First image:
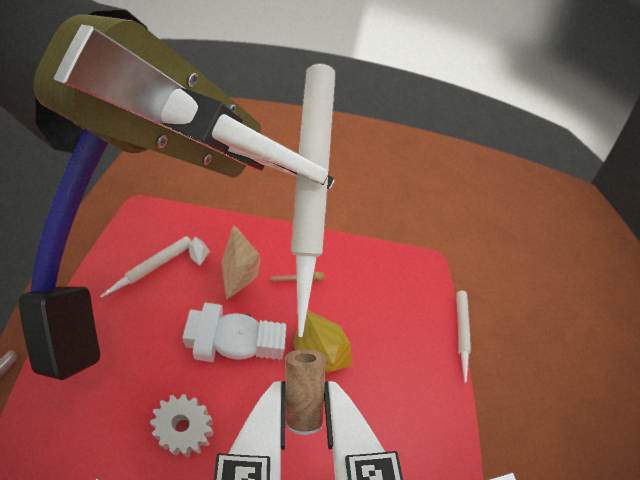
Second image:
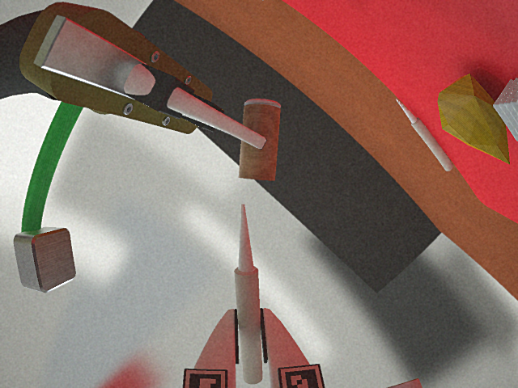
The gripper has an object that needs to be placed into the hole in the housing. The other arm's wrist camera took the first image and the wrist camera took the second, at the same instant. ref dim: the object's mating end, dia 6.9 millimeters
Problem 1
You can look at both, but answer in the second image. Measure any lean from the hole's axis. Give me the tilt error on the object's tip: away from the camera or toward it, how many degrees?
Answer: Toward the camera, 2°
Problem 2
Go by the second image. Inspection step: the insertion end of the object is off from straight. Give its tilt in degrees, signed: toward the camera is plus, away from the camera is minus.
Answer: 2°
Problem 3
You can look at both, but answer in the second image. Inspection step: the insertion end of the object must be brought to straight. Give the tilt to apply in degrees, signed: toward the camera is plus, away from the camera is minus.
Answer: -2°
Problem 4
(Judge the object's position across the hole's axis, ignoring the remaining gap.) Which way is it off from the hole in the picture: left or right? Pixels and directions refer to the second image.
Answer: Left
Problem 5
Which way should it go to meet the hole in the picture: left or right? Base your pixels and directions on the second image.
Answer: Right
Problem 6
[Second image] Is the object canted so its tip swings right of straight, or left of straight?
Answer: Left
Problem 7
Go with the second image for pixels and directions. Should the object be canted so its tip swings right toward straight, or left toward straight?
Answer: Right
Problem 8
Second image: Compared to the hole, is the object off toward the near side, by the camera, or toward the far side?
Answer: Toward the near side, 1.2 mm.
